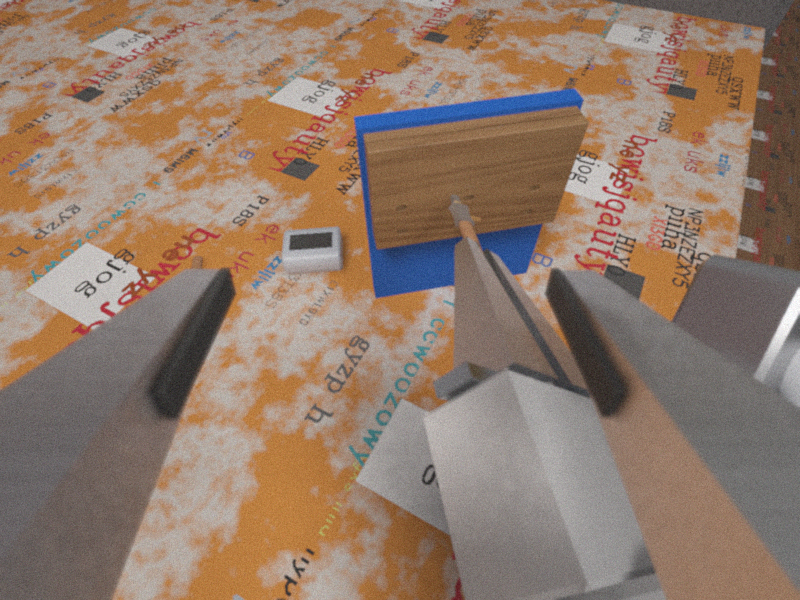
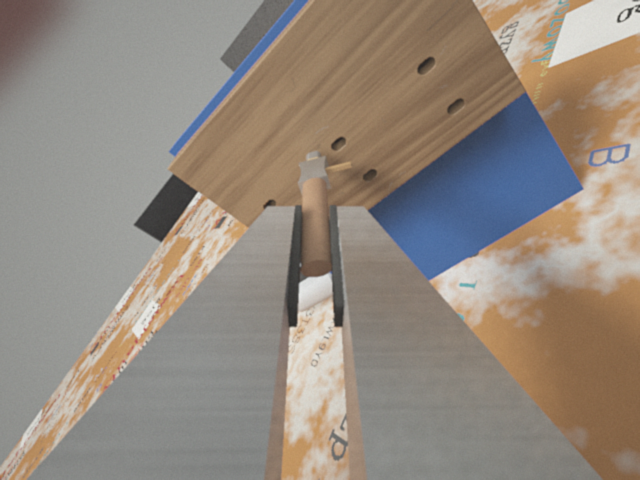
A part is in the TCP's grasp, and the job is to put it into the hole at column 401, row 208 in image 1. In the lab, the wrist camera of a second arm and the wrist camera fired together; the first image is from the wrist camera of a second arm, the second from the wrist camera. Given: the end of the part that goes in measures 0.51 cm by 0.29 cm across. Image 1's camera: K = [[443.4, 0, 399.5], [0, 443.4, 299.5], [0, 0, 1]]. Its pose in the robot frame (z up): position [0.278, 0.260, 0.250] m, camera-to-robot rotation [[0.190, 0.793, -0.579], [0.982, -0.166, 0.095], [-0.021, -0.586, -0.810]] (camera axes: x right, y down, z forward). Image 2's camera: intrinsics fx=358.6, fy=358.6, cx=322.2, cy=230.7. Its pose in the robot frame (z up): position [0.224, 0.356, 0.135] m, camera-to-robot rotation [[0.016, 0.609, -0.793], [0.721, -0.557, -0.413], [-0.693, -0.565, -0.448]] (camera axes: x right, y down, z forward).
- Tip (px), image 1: (454, 196)
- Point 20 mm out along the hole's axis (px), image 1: (409, 235)
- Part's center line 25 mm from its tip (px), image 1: (467, 231)
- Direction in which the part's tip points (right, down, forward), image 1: [-0.19, -0.80, 0.56]
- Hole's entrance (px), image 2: (269, 205)
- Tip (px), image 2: (313, 154)
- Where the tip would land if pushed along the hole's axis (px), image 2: (313, 153)
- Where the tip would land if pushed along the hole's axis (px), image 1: (453, 195)
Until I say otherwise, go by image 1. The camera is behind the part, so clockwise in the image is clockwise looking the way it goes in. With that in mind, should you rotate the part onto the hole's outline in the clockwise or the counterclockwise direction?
Rotate it in the counterclockwise direction.
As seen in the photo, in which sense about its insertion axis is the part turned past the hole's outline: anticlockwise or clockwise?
clockwise
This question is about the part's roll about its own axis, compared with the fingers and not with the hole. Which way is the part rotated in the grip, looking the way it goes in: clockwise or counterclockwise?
counterclockwise
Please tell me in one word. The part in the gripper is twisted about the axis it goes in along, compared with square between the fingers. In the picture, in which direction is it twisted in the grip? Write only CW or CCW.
CCW
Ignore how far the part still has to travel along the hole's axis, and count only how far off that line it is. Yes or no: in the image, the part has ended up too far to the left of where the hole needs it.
No
